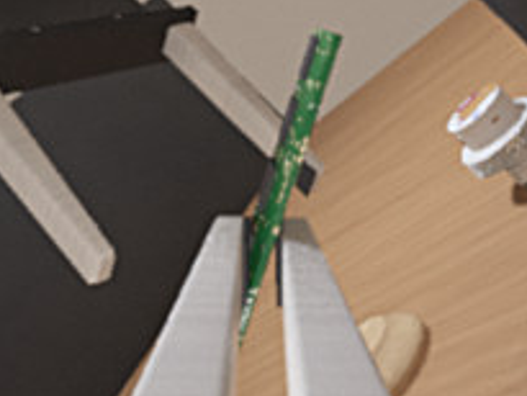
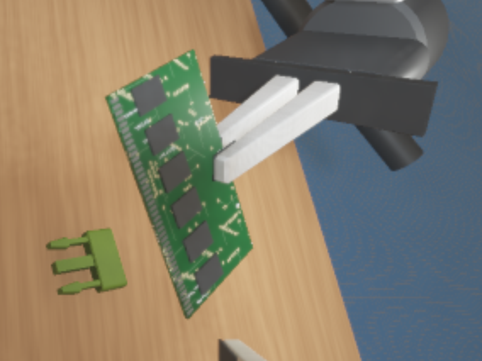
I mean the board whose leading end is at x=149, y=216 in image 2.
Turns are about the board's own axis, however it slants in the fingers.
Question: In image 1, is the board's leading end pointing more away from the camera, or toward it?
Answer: Away
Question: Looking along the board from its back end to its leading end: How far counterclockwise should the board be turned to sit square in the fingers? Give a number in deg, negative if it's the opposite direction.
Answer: 18.4
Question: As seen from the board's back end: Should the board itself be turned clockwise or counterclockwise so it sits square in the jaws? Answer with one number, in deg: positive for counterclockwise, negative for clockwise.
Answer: 18.4
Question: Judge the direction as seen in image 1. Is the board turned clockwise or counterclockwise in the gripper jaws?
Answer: Clockwise
